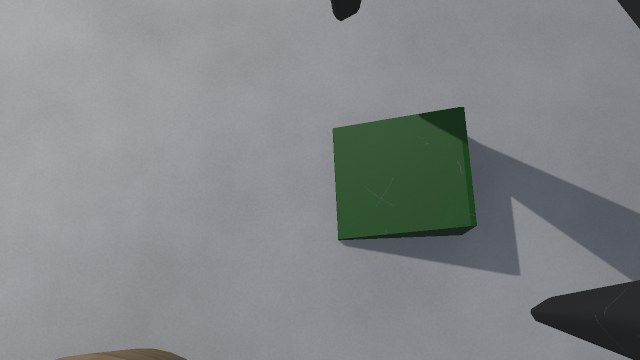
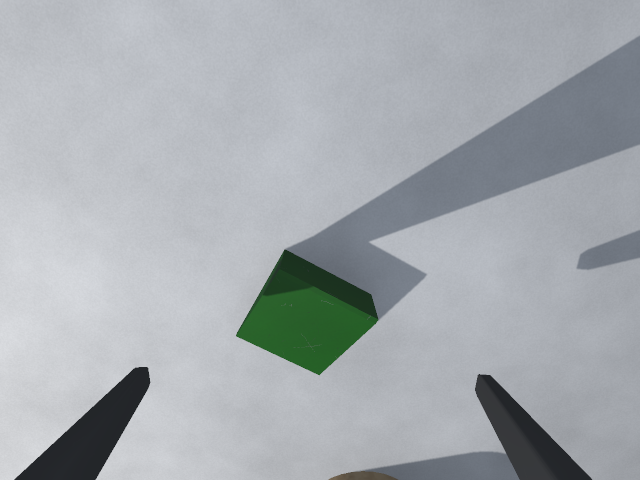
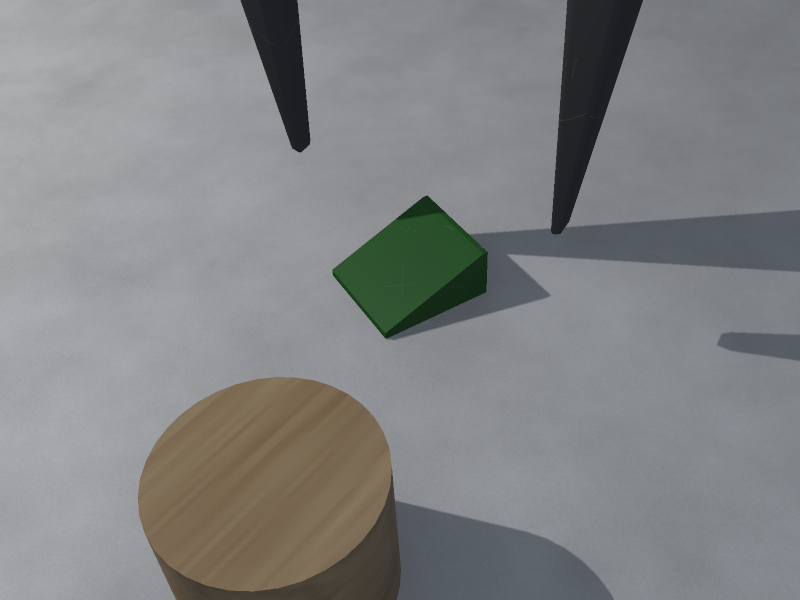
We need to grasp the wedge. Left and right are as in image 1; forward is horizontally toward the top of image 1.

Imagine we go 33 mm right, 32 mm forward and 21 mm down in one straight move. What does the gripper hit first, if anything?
Nothing
